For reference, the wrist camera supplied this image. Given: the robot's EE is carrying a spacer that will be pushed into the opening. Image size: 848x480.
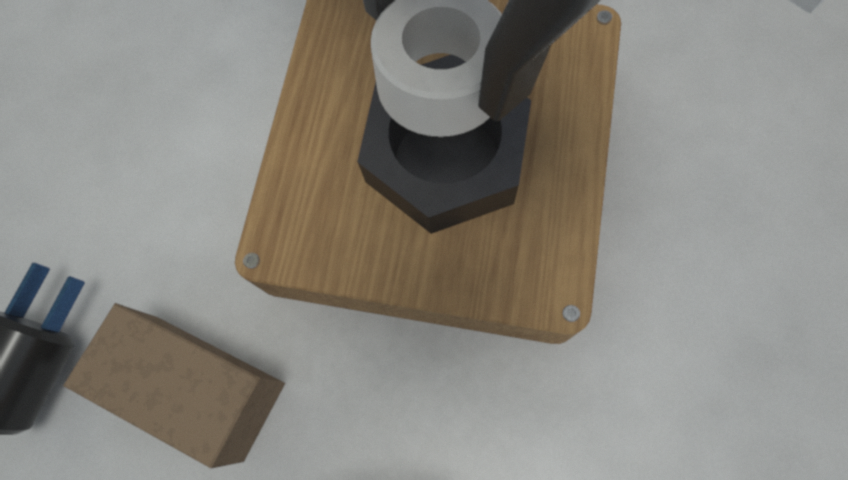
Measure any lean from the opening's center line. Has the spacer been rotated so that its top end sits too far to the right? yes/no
yes

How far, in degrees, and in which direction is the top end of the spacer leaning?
2° to the right

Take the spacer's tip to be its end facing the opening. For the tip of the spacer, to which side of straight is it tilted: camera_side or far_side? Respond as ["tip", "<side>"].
["tip", "camera_side"]
